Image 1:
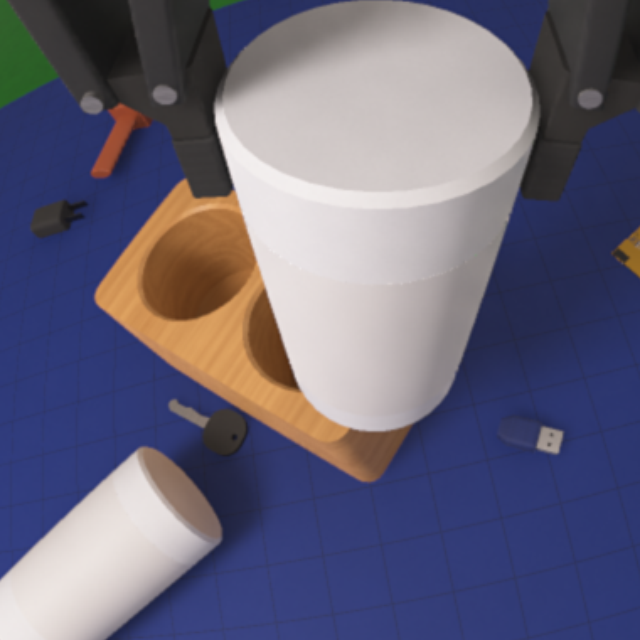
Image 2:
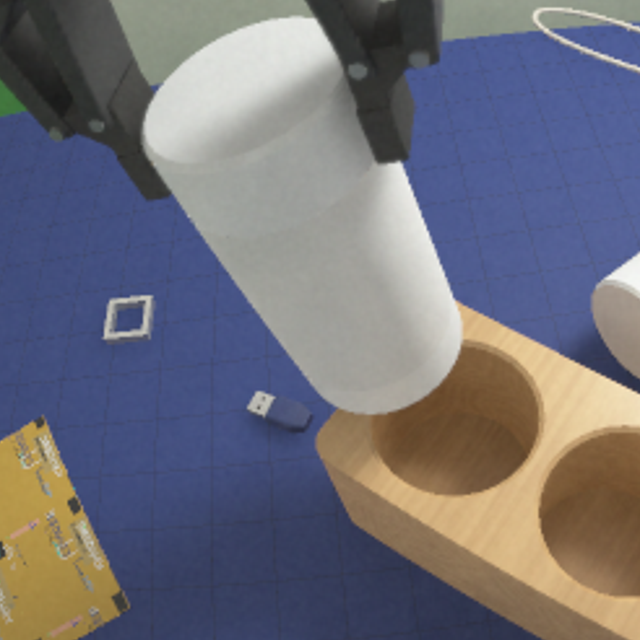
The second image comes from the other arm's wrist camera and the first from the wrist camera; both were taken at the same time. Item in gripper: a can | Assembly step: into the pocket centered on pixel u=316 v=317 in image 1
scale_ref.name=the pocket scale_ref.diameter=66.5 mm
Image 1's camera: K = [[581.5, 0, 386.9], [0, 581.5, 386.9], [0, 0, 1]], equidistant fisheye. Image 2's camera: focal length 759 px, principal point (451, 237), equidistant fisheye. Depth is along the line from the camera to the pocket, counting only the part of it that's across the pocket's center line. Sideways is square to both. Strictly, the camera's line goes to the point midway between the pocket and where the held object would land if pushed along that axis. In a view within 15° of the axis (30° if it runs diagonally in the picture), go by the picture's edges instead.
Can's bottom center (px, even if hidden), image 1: (375, 353)
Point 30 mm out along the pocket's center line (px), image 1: (296, 282)
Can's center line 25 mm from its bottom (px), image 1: (375, 324)
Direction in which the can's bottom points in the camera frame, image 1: [-0.02, 0.35, 0.94]
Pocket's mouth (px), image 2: (454, 415)
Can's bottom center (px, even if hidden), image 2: (383, 343)
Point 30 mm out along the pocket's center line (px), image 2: (451, 378)
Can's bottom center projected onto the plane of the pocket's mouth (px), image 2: (386, 359)
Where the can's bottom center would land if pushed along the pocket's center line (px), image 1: (380, 365)

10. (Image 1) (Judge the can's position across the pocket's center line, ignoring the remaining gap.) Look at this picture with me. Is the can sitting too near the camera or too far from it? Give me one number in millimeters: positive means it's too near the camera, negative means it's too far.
+35.0 mm

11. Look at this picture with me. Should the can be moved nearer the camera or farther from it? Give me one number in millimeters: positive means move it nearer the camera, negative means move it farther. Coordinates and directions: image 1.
-35.0 mm

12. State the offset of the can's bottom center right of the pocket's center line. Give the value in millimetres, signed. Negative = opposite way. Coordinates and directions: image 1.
+14.3

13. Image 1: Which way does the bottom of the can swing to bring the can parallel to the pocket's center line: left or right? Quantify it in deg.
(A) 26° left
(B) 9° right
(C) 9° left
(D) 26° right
B

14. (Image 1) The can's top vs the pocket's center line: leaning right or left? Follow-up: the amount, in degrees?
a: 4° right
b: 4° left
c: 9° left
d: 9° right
d

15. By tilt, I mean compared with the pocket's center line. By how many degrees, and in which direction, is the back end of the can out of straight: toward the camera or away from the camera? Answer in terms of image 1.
5°, toward the camera

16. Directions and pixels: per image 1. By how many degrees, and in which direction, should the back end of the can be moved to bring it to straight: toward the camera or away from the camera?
5°, away from the camera

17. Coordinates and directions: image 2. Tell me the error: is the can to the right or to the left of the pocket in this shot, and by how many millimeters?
To the left, 23.1 millimeters

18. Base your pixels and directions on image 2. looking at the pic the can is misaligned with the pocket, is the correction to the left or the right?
to the right
